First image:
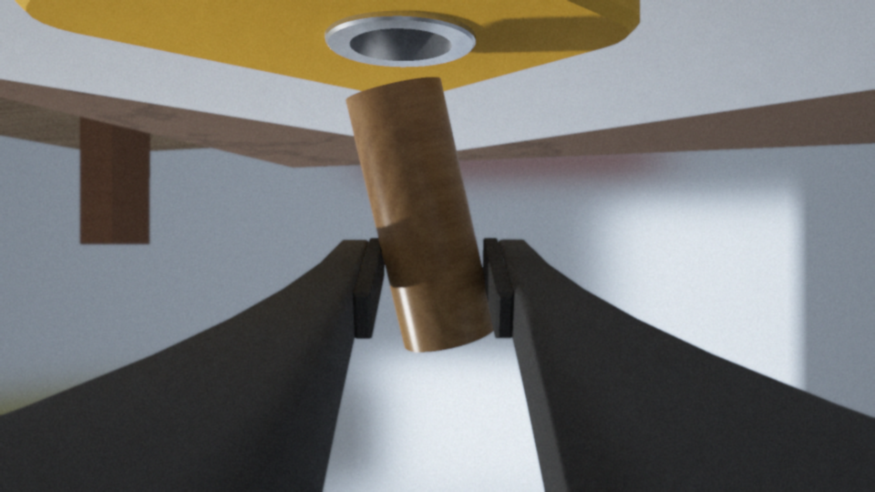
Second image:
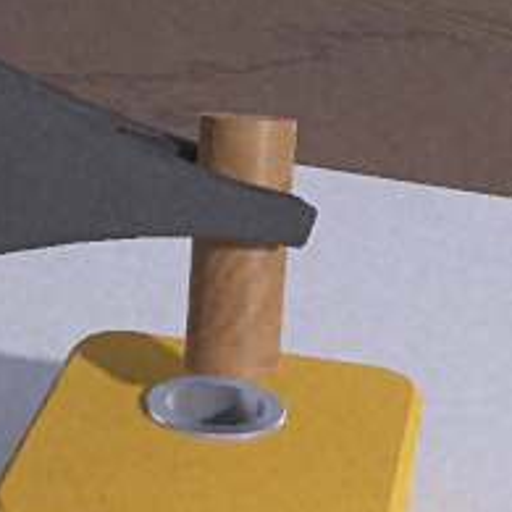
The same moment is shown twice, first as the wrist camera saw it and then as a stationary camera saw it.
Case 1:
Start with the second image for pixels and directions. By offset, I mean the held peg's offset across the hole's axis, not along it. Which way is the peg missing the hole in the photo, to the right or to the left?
It's missing it to the right.
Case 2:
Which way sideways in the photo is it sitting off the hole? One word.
right
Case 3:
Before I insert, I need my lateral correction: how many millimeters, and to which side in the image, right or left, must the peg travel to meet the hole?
1.9 mm, left
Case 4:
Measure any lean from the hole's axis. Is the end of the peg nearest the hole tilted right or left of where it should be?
right
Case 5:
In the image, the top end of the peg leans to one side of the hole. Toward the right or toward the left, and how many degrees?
Toward the left, 1.5°
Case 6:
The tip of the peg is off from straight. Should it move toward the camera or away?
away
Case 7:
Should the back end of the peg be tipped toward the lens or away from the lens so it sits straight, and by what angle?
Toward the lens, 14.5°
